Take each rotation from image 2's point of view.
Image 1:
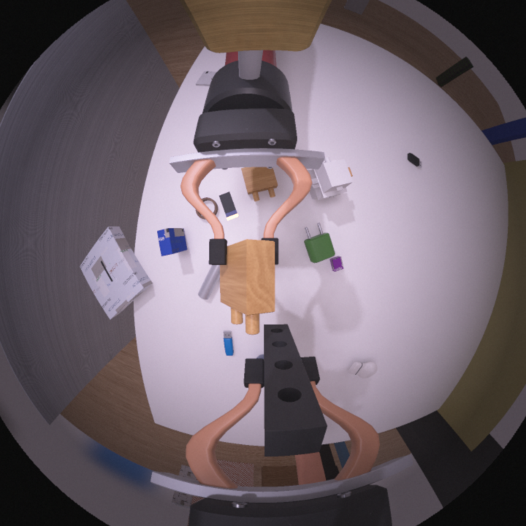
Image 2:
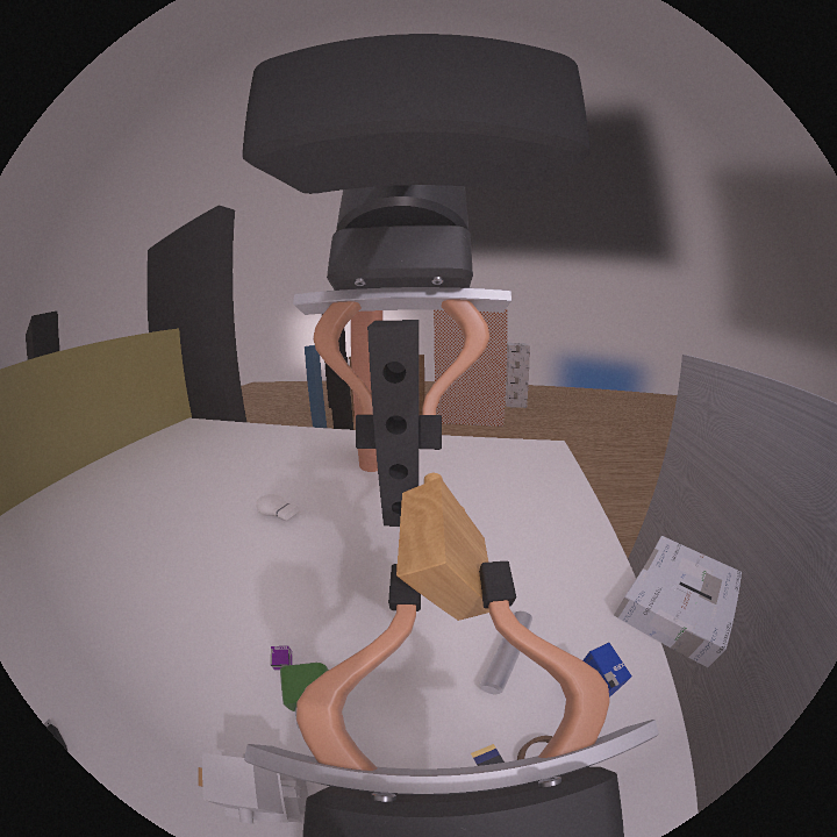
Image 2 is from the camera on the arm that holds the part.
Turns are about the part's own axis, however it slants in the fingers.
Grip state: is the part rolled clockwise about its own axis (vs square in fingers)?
No
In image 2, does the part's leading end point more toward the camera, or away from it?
Away
